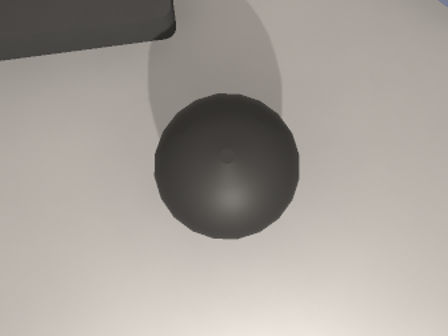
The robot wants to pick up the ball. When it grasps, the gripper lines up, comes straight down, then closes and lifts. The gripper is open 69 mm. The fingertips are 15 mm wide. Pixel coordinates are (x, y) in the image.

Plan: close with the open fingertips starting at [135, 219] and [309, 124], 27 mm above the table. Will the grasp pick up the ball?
Yes
